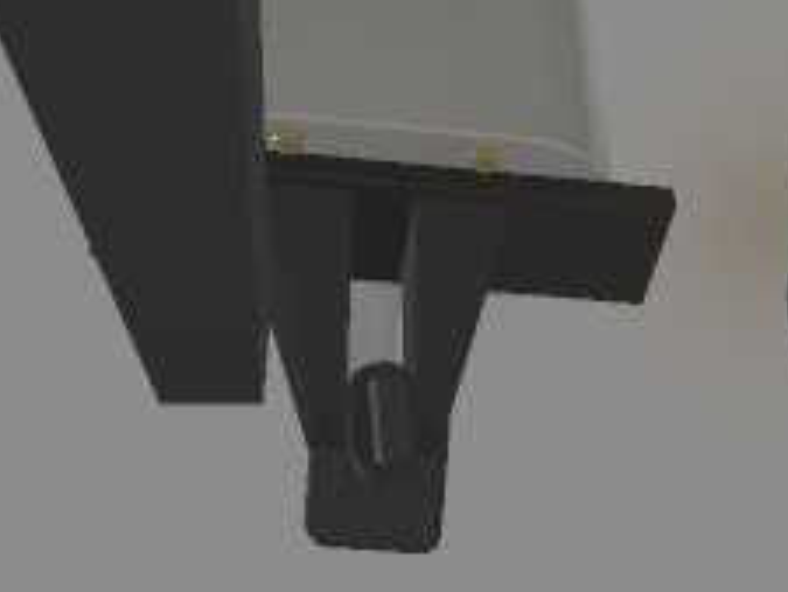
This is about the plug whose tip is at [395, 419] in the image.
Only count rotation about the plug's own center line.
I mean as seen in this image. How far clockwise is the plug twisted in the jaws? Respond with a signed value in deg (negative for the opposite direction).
-10

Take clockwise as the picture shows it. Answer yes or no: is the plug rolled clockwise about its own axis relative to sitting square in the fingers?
no

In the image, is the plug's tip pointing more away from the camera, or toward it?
toward

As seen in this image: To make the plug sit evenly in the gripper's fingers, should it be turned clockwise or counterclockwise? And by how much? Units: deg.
clockwise, 10 deg
